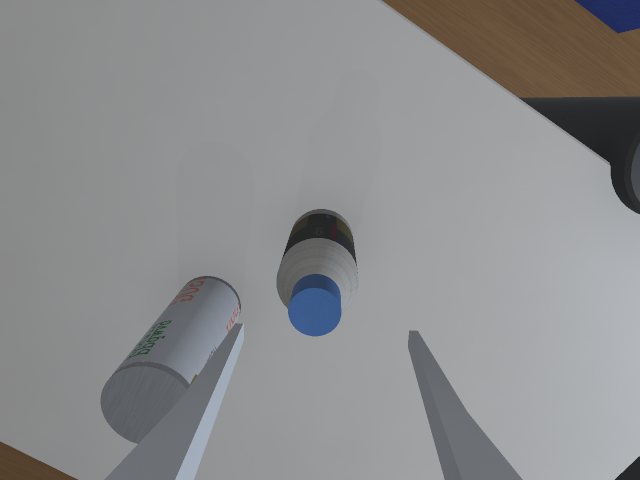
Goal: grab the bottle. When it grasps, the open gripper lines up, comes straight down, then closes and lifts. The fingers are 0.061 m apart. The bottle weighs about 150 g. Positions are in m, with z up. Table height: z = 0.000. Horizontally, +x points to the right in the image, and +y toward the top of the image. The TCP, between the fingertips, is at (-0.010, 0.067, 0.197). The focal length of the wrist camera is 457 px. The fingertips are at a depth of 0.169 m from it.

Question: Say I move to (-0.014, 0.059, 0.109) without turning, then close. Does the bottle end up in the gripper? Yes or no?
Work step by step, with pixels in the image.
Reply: Open fingertips: (266, 267) and (375, 271)
Their height above the table: 0.109 m
Way in: clear.
The fingers overlap it by 0.022 m from their tips.
They meet a corner or a slope.
That's too steep for friction to hold.
Answer: No
